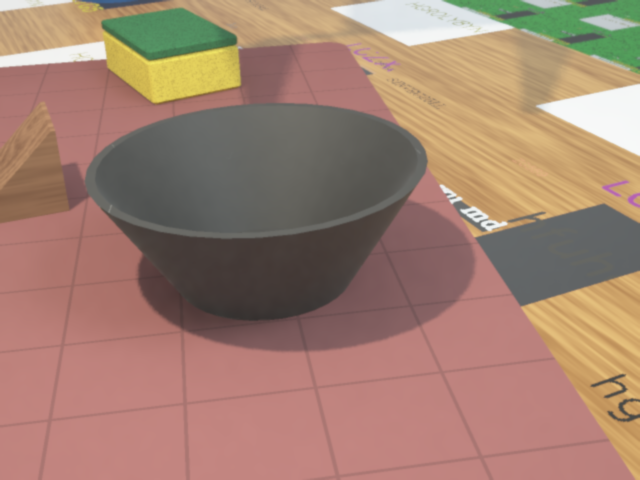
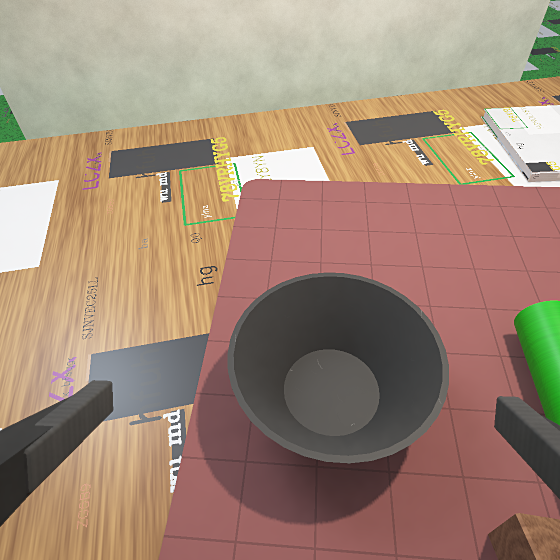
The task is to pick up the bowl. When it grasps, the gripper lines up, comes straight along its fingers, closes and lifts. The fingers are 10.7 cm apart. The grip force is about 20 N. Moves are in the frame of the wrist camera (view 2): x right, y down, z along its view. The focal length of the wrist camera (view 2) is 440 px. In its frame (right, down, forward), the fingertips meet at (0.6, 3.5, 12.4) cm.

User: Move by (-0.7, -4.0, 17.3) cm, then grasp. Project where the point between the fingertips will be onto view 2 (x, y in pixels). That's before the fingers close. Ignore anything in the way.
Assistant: (277, 272)

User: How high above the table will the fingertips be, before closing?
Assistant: 4.1 cm

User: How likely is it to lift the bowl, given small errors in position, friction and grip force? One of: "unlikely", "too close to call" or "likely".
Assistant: unlikely

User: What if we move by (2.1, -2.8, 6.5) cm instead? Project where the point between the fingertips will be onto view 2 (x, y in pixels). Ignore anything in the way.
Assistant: (343, 296)

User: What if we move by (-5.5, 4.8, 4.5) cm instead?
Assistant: (151, 496)

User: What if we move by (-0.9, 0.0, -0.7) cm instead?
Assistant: (266, 411)
